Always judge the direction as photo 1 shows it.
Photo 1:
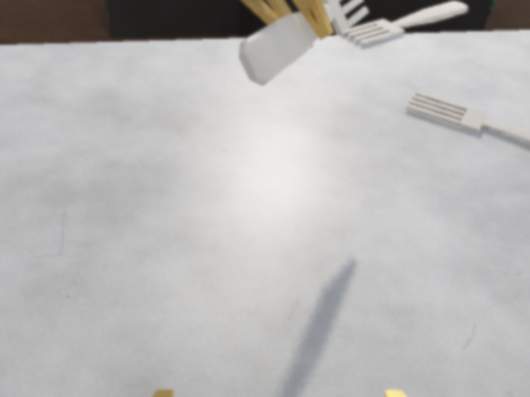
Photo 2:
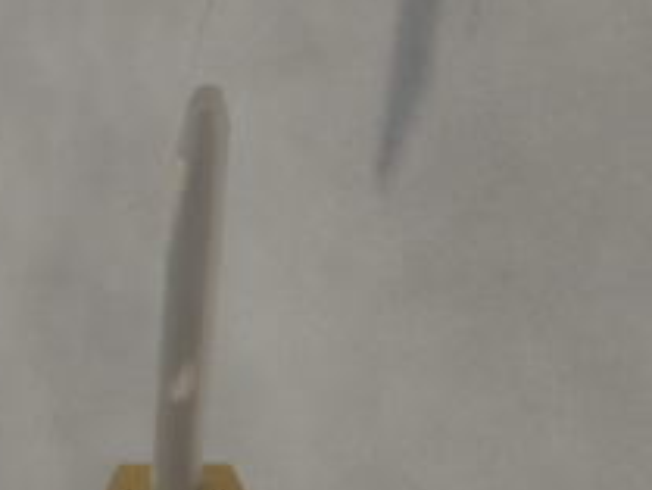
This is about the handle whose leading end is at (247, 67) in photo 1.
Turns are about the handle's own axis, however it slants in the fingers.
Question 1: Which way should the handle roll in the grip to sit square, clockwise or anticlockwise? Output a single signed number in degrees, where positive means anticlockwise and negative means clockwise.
+11
